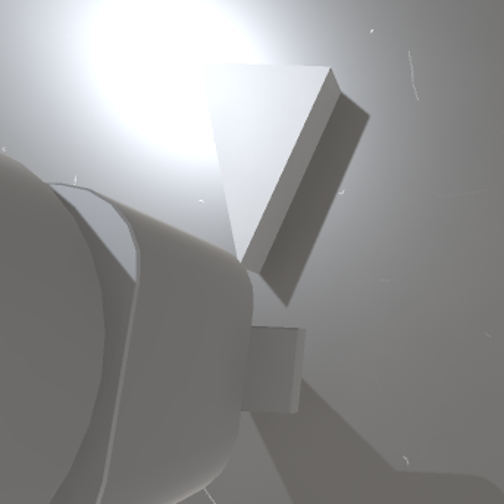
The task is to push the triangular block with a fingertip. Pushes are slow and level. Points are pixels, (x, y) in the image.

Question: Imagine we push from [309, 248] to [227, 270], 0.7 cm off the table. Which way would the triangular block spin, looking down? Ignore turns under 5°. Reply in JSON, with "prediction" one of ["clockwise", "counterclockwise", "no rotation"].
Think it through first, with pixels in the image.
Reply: In the image, it goes mostly left.
The center of mass is at [265, 138]. Projected to the push's height, it's at [268, 141].
The push's line passes below the center of mass.
Pushing left, below the center of mass, turns it clockwise.
Answer: {"prediction": "clockwise"}
